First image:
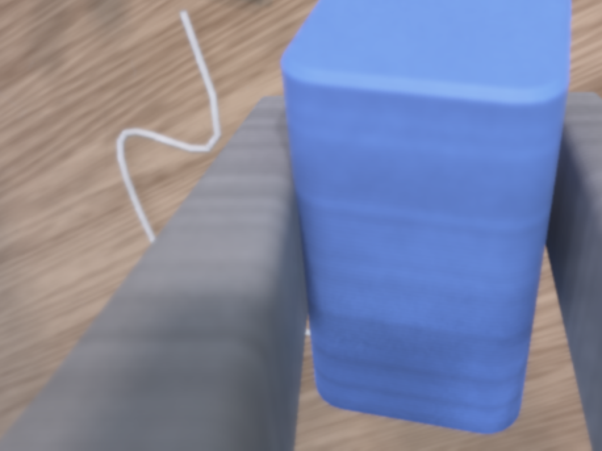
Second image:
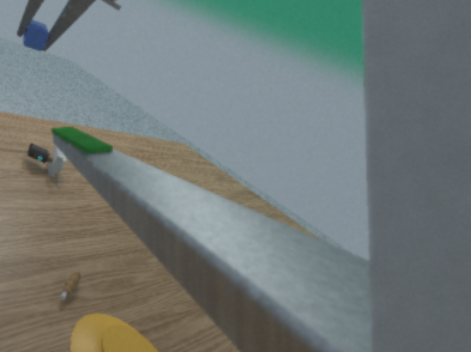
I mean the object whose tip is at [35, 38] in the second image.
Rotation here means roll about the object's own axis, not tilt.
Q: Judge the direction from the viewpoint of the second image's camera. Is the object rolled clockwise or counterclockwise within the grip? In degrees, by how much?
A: Counterclockwise, 12 deg
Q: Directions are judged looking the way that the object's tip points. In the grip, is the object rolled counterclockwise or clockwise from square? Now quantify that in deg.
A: Clockwise, 12 deg
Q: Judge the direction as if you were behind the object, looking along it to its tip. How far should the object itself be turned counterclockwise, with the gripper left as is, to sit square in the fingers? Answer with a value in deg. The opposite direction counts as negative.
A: 12
